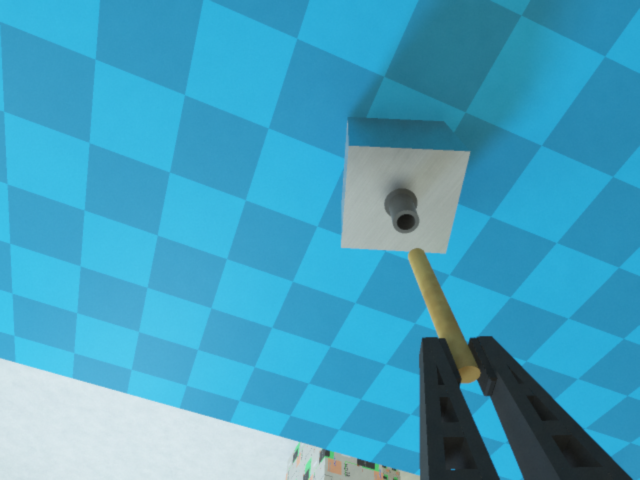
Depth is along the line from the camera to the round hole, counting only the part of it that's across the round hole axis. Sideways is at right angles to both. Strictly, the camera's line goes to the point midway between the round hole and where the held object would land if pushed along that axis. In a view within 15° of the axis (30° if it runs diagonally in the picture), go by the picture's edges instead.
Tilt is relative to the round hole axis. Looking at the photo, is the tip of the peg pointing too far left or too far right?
It's pointing too far left.
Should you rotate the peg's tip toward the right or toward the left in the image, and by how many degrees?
Toward the right, 4°
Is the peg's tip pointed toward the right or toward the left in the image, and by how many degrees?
Toward the left, 4°
